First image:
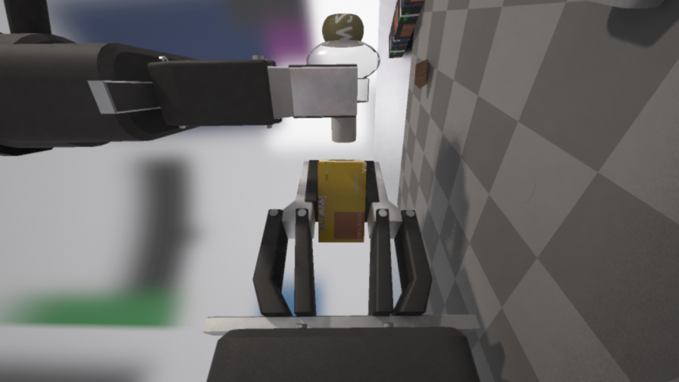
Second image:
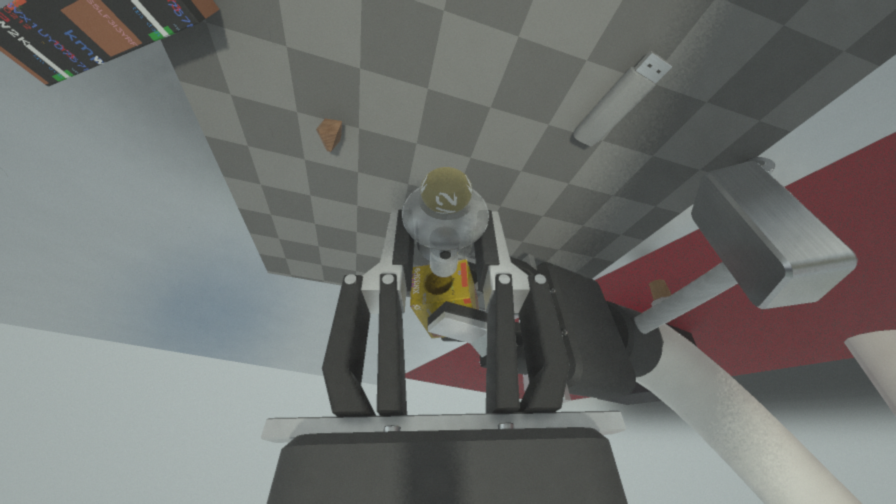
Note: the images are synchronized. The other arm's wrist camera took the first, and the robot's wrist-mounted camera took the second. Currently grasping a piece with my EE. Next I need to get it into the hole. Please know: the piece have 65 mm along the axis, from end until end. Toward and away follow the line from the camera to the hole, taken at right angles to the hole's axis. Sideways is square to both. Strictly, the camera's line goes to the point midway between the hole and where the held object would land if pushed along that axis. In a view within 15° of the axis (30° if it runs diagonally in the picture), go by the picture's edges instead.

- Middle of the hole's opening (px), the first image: [341, 160]
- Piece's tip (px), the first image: [344, 140]
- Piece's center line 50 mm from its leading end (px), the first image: [343, 50]
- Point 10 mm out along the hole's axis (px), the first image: [341, 145]
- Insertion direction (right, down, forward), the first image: [-0.01, 0.99, 0.16]
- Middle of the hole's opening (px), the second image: [438, 281]
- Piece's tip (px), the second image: [443, 266]
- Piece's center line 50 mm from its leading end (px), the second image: [445, 205]
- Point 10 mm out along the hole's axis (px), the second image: [434, 272]
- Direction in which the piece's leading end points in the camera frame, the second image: [-0.04, 0.62, 0.78]
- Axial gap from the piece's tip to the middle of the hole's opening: 13.1 mm
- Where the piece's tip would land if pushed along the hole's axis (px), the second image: [448, 278]
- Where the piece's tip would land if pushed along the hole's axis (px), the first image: [343, 160]

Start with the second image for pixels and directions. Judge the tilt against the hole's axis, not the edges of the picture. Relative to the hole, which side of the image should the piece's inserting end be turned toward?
Right

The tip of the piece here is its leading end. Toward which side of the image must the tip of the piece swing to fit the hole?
Right

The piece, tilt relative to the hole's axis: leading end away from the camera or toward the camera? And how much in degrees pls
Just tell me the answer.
Away, 6 deg

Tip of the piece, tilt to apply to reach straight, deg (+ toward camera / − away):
6°
